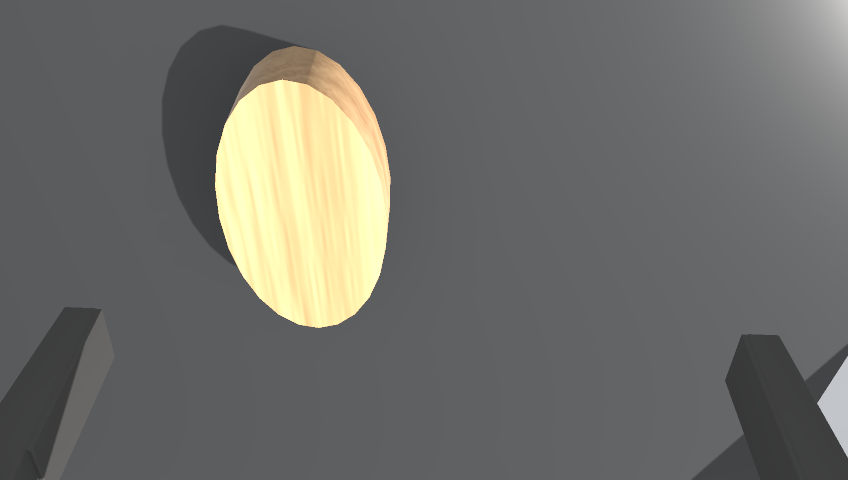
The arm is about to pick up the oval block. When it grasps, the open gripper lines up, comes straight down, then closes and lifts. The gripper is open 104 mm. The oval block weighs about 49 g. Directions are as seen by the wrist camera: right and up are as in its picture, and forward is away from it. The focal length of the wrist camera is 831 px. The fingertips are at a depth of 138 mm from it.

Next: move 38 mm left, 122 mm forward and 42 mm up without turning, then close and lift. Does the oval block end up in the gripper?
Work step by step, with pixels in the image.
Open fingertips: (136, 156) and (467, 169)
Their height above the table: 8 mm
Way in: clear.
The fingers overlap it by 14 mm from their tips.
Width at the pads: 50 mm
Once gripped, the pads press on it about 5° from head-on.
Weight: about 49 g
Center of mass: (307, 197), 11 mm horizontally from the middle of where it's gripped
The pads can hold that.
Answer: Yes.

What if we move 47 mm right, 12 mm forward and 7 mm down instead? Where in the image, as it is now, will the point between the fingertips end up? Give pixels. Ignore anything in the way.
(682, 373)

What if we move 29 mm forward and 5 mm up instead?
(421, 300)
